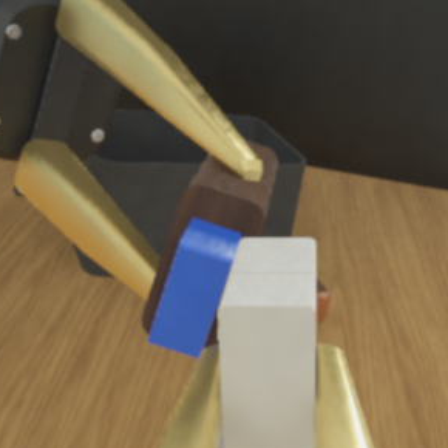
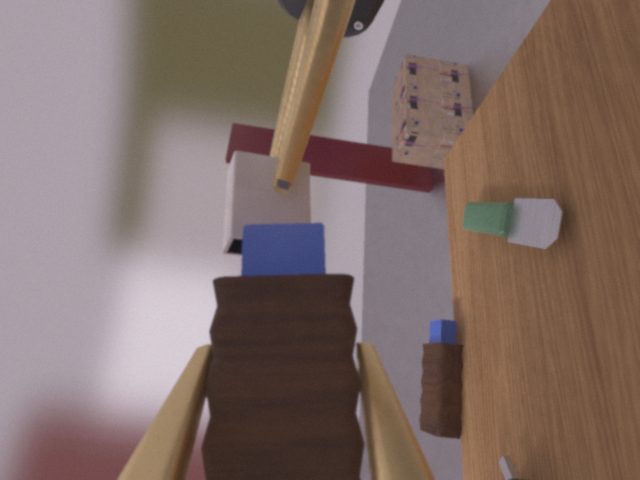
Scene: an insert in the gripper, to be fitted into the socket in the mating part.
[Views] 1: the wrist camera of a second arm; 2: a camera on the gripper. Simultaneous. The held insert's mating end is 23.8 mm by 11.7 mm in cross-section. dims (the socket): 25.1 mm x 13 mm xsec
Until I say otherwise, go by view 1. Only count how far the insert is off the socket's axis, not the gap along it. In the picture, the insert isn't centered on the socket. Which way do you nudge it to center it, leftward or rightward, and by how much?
Rightward, 17.6 mm
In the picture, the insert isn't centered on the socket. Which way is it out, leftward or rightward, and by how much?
Leftward, 17.6 mm
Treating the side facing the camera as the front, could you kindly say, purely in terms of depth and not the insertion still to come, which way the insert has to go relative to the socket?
Toward the front
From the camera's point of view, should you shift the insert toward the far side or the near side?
The near side
